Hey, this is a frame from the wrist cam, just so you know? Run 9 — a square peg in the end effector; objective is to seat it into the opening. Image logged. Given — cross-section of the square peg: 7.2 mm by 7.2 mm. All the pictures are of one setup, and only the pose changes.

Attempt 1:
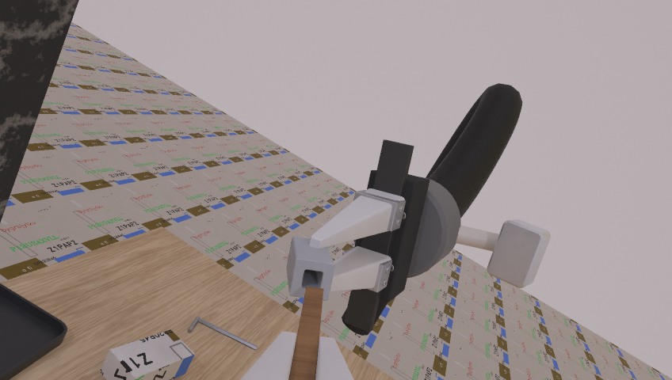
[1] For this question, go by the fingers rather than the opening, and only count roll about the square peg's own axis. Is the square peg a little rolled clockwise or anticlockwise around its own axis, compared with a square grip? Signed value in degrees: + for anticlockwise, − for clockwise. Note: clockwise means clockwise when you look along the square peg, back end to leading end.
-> 0.0
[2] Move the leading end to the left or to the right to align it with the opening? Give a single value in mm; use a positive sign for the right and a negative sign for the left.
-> 0.9
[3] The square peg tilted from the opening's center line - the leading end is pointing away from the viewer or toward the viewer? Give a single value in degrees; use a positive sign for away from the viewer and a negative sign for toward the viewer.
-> 3.1
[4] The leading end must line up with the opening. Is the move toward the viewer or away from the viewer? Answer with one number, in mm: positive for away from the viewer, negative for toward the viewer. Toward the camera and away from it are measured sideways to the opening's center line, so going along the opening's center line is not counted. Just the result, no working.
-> -2.3
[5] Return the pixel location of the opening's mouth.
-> (312,280)

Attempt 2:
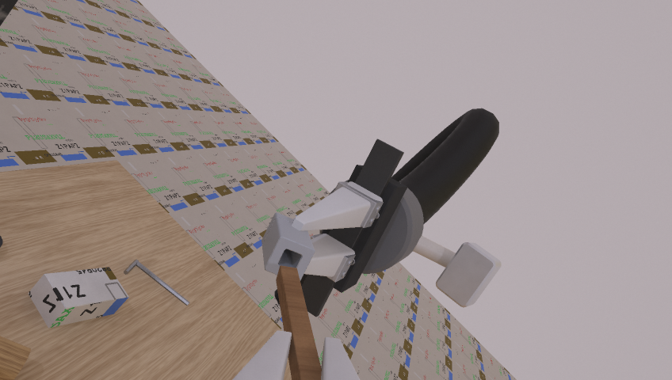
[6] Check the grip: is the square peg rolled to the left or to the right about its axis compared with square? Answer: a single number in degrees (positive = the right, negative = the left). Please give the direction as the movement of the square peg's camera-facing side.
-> 8.6
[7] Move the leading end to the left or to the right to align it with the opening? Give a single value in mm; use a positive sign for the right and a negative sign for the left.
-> 2.7
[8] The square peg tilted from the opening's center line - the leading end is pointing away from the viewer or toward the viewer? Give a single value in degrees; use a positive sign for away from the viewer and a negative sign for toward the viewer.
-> -5.6
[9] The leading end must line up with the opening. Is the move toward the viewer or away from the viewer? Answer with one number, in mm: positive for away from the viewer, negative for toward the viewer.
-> 2.3
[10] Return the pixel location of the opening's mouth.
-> (289,260)

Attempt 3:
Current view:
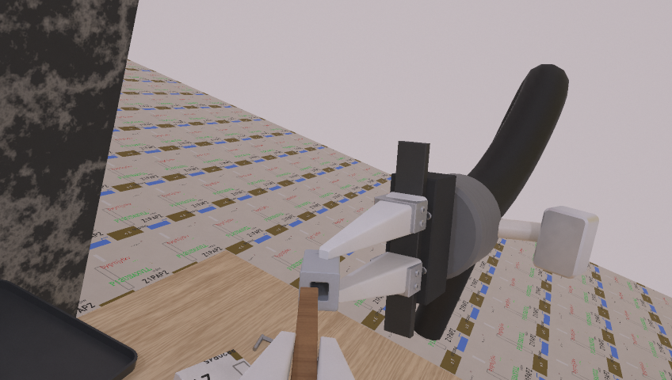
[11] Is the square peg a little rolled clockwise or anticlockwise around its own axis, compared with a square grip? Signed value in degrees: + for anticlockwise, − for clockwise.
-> 4.7
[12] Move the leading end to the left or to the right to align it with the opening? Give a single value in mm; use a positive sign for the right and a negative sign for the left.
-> 4.0
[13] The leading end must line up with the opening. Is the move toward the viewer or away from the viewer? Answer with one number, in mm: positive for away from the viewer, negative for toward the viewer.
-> 1.6
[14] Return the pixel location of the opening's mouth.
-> (319,291)

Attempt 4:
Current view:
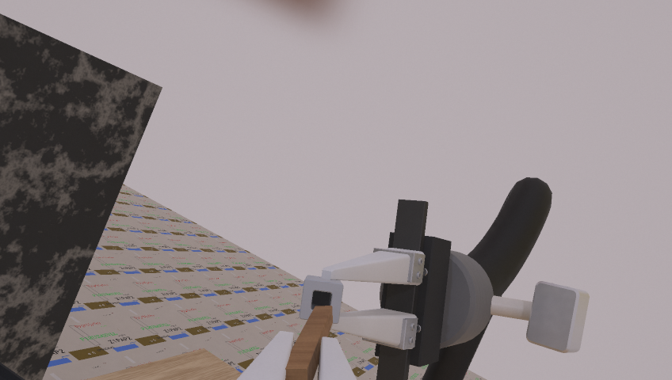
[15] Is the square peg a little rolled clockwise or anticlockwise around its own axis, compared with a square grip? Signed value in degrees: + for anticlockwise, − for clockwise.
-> 10.0
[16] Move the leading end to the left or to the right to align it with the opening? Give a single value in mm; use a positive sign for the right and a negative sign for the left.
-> -1.0
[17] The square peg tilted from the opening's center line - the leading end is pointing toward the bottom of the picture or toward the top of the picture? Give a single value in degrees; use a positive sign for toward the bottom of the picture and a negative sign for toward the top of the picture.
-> -6.3
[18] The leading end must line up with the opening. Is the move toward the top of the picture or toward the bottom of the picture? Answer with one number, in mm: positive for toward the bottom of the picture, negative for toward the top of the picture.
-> -4.2
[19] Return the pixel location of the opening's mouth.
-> (321,301)

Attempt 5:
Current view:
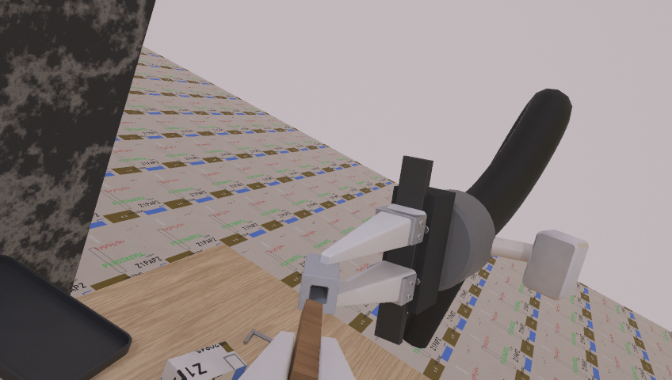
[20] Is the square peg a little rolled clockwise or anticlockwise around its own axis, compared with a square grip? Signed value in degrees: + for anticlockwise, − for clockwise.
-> -11.9
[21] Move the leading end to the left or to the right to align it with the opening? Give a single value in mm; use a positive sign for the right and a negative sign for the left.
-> 1.9
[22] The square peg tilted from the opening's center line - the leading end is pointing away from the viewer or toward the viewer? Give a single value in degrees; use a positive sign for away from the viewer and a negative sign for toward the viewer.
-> 7.1
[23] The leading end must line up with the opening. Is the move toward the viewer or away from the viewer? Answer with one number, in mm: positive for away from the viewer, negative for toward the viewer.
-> 2.3
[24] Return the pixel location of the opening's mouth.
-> (318,294)
